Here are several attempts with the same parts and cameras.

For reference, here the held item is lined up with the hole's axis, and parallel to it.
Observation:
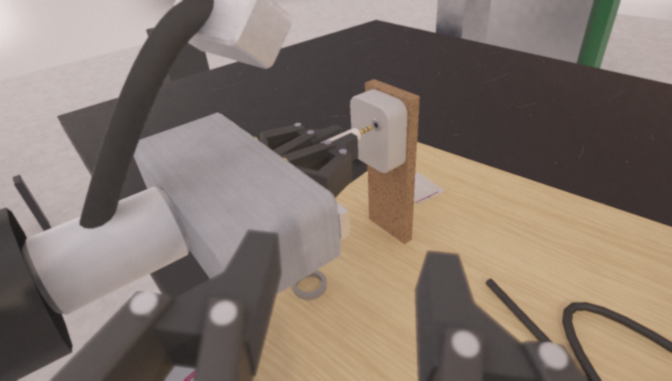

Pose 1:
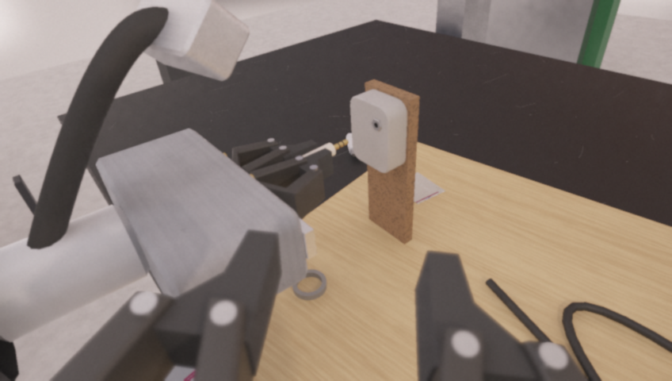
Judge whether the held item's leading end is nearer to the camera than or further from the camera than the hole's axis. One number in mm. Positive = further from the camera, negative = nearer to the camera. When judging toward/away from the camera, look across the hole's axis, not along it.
1

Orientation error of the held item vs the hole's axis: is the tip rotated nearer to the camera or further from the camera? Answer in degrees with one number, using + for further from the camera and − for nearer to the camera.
0

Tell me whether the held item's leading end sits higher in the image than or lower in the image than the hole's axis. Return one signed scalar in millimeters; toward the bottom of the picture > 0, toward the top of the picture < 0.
2

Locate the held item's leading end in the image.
(347, 141)

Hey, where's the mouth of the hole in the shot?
(376, 125)
